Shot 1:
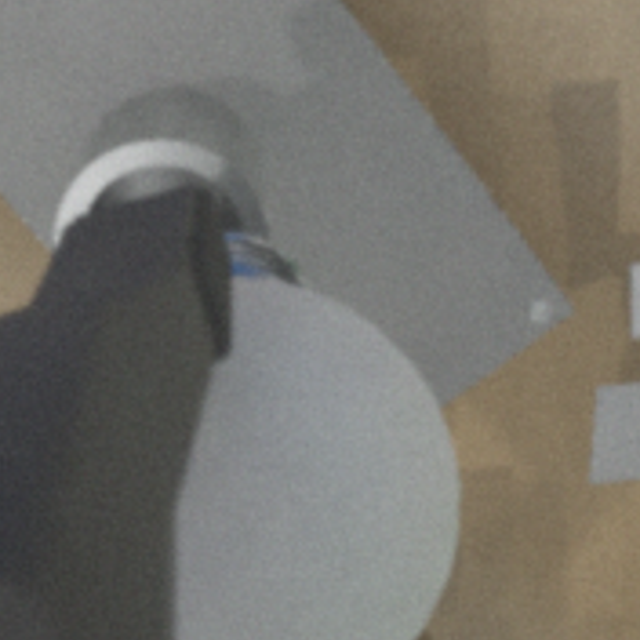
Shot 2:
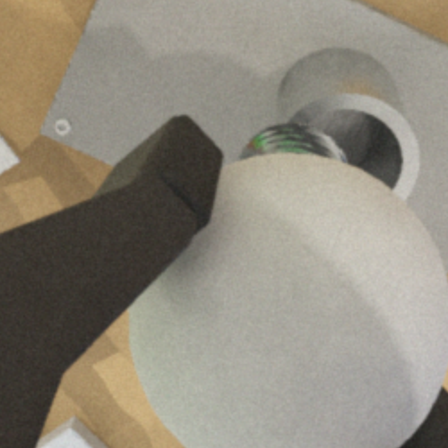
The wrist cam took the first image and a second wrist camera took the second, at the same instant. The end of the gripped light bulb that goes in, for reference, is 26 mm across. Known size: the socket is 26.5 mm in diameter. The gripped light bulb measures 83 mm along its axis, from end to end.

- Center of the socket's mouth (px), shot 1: (161, 244)
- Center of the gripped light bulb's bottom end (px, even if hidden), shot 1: (230, 307)
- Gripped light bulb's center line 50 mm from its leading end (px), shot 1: (229, 472)
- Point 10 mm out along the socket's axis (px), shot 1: (158, 266)
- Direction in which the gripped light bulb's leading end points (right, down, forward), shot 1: [0.05, -0.30, 0.95]
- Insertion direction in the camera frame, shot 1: [0.05, -0.29, 0.96]
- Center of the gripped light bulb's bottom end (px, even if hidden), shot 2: (291, 173)
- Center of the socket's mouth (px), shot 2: (346, 162)
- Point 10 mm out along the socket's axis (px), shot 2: (348, 180)
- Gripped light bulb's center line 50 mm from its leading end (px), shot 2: (289, 290)
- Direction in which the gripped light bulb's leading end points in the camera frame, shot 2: [0.05, -0.30, 0.95]
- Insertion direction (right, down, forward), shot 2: [0.04, -0.32, 0.95]
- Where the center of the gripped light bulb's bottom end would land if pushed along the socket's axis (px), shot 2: (291, 156)
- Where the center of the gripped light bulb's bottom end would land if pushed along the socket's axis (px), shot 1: (230, 284)

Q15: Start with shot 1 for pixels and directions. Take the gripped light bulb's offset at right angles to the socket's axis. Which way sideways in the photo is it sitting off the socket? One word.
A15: right

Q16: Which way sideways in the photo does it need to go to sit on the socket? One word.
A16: left

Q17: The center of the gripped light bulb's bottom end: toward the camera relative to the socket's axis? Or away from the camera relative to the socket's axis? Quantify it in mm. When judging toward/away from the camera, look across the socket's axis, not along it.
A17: Away, 5.8 mm

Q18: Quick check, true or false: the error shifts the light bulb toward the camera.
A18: False
